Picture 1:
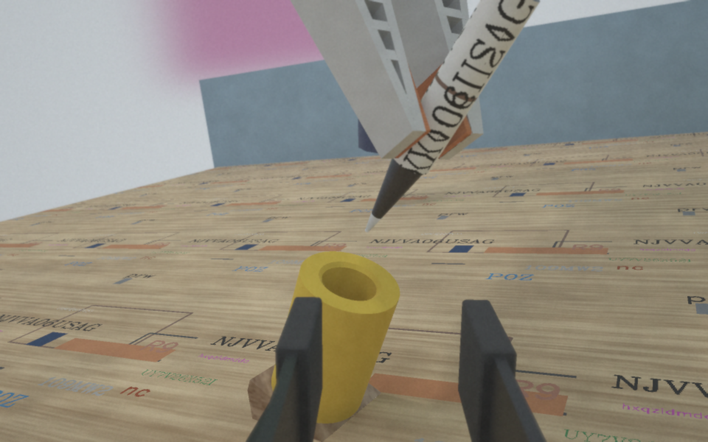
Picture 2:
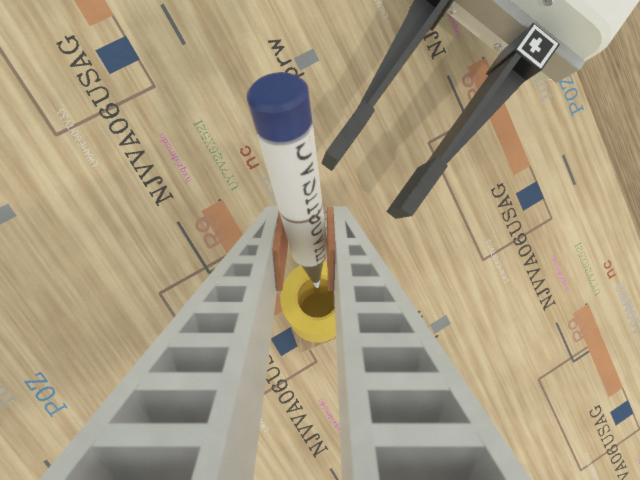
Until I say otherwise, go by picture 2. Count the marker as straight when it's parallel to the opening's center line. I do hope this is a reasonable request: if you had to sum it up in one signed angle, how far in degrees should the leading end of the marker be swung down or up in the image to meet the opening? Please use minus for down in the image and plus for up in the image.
+12.7°

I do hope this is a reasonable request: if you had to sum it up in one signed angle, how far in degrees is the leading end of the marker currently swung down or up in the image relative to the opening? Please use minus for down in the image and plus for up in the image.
-12.7°

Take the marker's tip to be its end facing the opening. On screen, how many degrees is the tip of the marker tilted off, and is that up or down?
12.7°, down

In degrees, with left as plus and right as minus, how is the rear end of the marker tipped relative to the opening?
+4.9°

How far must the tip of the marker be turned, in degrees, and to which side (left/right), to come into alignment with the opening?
4.9 degrees, left

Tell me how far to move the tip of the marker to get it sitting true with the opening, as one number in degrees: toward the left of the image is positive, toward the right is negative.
4.9°
